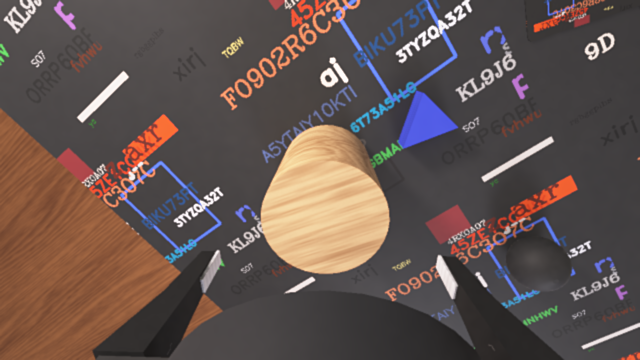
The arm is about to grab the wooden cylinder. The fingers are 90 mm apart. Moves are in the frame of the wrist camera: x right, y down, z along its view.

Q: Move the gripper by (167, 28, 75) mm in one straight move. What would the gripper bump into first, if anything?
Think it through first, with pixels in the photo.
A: Path of the gripper's tip: (327, 258) to (574, 271)
Height above the table: 120 mm to 55 mm
Nothing is in the way.
Answer: Nothing

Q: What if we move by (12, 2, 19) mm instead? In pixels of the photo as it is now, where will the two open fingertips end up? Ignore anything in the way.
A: (258, 250) and (446, 254)

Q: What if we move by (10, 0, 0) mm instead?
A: (244, 256) and (461, 261)

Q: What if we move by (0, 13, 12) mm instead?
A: (229, 277) and (426, 282)

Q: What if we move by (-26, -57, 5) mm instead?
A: (164, 122) and (371, 124)
